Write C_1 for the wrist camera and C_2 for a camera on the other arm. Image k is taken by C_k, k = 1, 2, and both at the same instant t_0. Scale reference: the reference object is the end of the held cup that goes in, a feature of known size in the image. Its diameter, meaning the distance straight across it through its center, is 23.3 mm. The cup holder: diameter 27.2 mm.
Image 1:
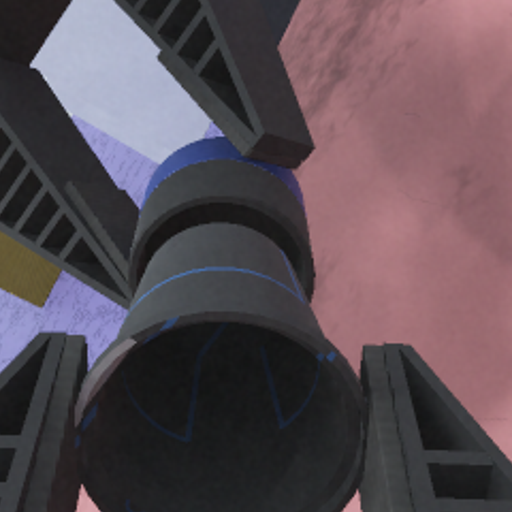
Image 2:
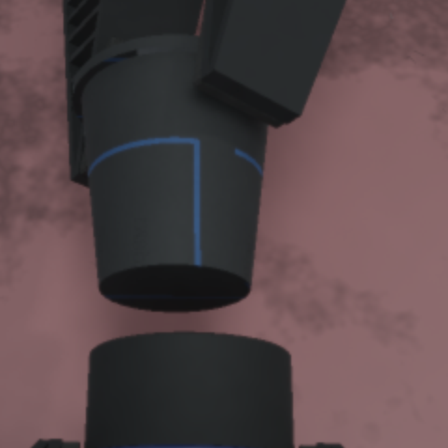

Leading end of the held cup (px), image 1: (219, 293)
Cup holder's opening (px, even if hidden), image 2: (190, 355)

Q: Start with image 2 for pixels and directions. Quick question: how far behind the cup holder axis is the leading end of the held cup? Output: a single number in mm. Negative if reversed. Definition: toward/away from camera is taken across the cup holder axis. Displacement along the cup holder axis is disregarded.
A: -1.7
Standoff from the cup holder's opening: 9.7 mm
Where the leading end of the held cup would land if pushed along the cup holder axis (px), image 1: (220, 263)
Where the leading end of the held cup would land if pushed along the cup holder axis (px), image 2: (173, 352)
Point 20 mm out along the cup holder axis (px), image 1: (218, 349)
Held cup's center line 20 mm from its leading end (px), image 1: (220, 370)
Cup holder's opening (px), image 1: (221, 280)

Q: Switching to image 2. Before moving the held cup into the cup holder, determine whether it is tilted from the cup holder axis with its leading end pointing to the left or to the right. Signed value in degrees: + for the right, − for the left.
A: 0.6
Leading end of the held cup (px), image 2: (174, 290)

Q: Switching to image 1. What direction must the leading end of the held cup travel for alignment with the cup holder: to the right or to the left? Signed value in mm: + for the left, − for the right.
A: -0.2

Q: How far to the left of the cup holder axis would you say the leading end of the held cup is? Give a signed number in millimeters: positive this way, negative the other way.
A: 0.2
